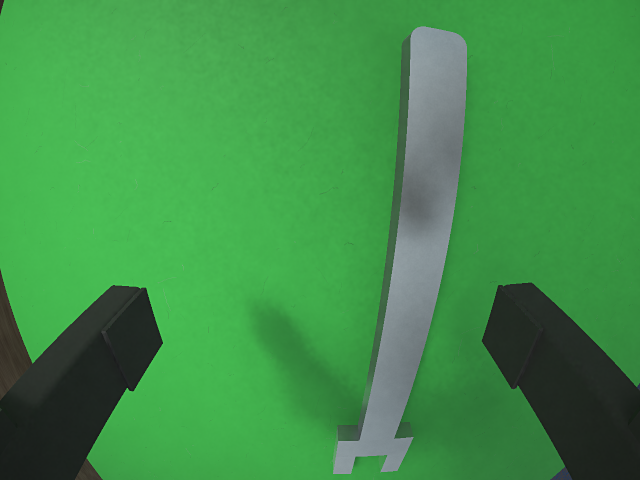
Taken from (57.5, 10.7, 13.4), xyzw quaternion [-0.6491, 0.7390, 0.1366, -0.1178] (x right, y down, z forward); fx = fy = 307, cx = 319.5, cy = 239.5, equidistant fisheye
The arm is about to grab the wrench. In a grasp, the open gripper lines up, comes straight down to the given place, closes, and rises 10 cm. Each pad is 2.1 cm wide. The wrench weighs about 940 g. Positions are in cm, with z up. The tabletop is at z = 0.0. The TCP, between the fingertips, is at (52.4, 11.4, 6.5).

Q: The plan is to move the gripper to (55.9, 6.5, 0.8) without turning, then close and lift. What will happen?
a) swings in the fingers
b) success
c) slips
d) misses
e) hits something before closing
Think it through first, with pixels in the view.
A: Open fingertips: (303, 155) and (520, 165)
Their height above the table: 0.8 cm
Way in: clear.
The fingers overlap it by 0.7 cm from their tips.
Width at the pads: 2.4 cm
Once gripped, the pads press on it head-on.
Weight: about 940 g
Center of mass: (395, 355), 10.7 cm horizontally from the middle of where it's gripped
That's more twist than the pads can resist.
Answer: a

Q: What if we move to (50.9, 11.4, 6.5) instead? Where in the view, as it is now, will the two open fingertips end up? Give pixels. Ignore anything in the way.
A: (172, 354) and (481, 351)

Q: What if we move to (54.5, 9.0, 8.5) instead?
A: (170, 283) and (599, 271)
